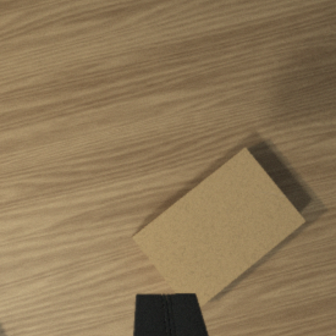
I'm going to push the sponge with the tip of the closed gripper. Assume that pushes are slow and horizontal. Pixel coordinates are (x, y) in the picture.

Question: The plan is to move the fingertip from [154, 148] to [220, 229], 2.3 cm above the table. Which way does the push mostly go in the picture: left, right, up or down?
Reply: down

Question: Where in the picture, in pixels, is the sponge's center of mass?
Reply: [215, 228]

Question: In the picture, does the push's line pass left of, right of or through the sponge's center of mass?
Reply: Through it

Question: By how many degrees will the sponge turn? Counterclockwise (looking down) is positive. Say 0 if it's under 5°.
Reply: 0
